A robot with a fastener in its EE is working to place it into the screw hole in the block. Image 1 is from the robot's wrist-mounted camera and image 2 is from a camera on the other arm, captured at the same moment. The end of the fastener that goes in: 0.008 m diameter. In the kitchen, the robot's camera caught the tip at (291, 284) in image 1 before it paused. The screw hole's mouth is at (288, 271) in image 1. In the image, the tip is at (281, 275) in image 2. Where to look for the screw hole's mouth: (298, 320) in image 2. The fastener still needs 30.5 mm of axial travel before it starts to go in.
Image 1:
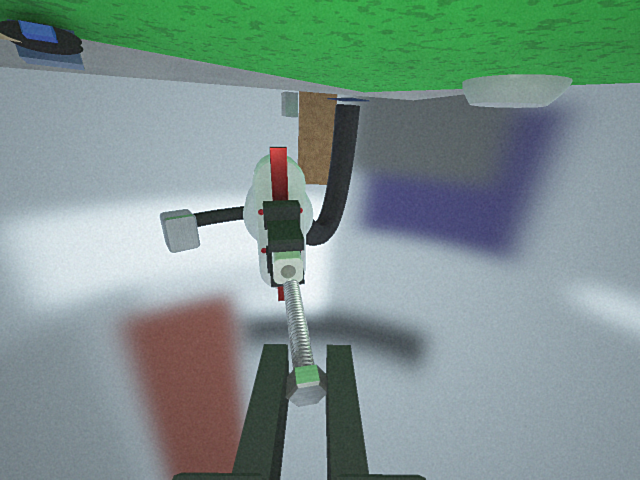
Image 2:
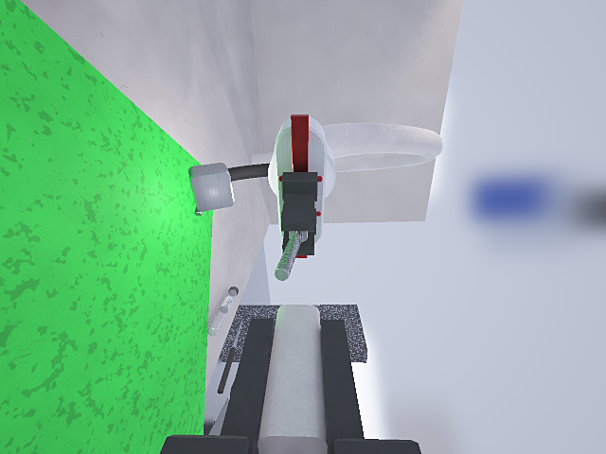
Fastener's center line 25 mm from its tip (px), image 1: (297, 324)
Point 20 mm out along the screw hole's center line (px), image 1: (291, 290)
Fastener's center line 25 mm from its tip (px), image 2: (291, 251)
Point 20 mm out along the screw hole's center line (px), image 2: (300, 289)
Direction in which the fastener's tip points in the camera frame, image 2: [-0.16, 0.41, -0.90]
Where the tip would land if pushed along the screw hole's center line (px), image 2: (274, 318)
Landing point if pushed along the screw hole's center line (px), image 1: (286, 257)
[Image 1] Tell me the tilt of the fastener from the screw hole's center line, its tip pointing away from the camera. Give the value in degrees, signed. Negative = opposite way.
-8
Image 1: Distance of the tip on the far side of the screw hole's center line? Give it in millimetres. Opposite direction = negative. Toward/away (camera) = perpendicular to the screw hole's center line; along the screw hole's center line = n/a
-10.0
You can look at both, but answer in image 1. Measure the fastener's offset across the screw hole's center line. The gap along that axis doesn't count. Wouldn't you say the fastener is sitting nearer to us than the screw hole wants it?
Yes
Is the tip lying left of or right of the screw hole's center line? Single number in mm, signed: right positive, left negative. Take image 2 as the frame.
-10.0
